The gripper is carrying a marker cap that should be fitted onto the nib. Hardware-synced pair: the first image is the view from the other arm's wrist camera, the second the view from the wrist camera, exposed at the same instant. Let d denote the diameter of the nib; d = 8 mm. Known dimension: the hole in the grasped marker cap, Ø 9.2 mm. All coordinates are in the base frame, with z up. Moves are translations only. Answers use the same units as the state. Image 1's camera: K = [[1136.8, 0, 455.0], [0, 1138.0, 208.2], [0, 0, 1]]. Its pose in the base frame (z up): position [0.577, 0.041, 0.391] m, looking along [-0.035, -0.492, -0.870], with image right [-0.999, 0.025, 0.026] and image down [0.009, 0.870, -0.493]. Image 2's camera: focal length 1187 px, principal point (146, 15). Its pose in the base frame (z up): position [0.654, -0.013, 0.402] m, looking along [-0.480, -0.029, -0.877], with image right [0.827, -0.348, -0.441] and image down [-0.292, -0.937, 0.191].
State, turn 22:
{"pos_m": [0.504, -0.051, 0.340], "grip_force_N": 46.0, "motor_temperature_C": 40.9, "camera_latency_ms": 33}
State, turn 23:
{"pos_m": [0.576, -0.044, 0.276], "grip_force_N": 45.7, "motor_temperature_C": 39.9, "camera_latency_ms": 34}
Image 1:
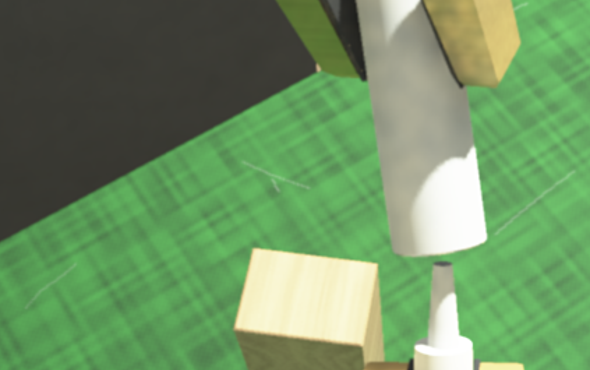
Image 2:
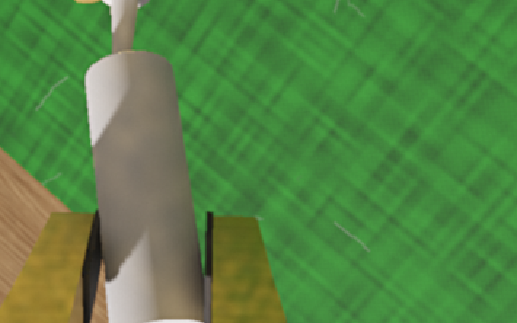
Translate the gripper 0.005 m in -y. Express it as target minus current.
[0.000, -0.005, 0.000]
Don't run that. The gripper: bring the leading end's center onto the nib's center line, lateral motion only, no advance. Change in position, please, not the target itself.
[0.000, 0.001, 0.001]
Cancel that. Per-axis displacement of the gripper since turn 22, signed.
[0.072, 0.007, -0.064]
